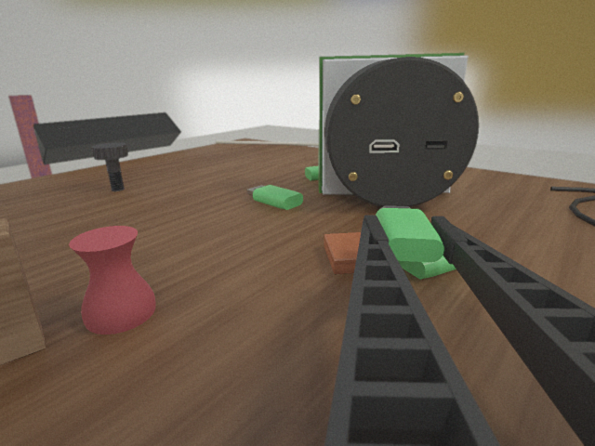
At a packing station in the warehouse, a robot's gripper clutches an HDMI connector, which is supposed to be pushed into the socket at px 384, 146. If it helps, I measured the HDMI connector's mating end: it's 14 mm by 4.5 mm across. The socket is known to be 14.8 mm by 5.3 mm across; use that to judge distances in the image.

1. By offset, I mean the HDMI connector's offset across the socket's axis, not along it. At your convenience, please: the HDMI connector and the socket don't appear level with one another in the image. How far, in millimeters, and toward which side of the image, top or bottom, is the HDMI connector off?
Toward the bottom, 14.8 mm

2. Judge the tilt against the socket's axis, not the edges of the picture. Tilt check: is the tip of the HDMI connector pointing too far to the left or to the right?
right

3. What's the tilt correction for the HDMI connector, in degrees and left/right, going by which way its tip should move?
5° left

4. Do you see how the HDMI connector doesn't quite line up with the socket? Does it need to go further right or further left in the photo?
It needs to go further right.

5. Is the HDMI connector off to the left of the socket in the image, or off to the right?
It's off to the left.

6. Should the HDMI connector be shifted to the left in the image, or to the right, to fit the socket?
It should be shifted to the right.
